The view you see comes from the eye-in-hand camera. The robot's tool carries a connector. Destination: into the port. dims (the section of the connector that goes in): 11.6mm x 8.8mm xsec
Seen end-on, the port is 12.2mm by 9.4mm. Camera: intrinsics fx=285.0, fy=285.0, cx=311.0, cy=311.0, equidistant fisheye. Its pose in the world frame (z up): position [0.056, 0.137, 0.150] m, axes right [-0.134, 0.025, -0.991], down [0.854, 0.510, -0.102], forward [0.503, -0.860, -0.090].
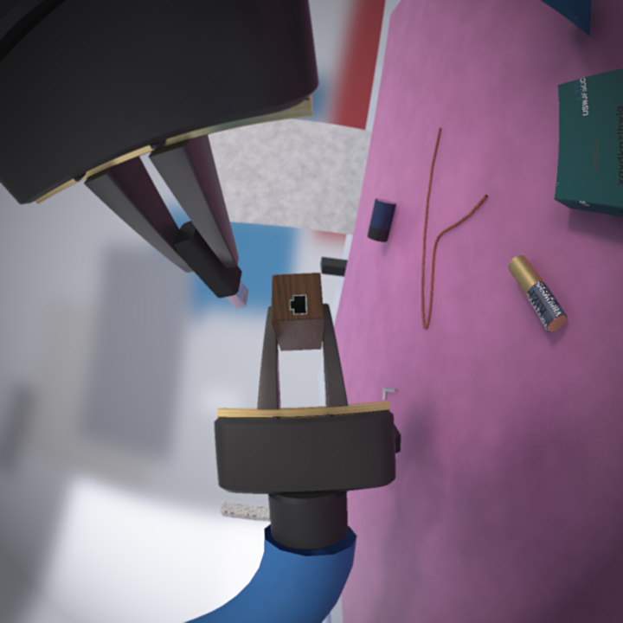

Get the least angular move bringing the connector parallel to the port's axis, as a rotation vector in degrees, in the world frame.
[-10, -14, -6]
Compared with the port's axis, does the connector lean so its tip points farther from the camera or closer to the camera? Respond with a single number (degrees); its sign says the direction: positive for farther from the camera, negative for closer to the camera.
-11
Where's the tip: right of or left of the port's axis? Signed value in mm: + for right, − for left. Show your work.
Tip at [242, 299], port at [299, 304]
Gap along the axis ≈ 12.8 mm
Pushed straight in, it lands at [247, 309]
Its miss has a component of 52.4 px left
Scale that way ≈ 1.62 px/mm
Offset = 52.4 / 1.62 = 32.3 mm
Answer: -32.3
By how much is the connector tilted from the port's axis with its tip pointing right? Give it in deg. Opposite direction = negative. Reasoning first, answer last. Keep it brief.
Tip at [242, 299]
50 mm back along its center line: [194, 240]
If it were straight, that would be at [219, 245]
The difference has a component of 25.7 px left
At about 2.16 px/mm, that's 25.7 / 2.16 = 11.9 mm
Its tail end leans asin(11.9 / 50) = 14° that way, so its tip points right
Answer: 14
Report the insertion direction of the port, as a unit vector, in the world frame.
[0.83, -0.55, -0.13]
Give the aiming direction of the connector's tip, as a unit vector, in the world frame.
[0.81, -0.42, -0.41]
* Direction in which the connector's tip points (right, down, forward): [0.29, 0.52, 0.81]
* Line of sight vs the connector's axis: 46 deg
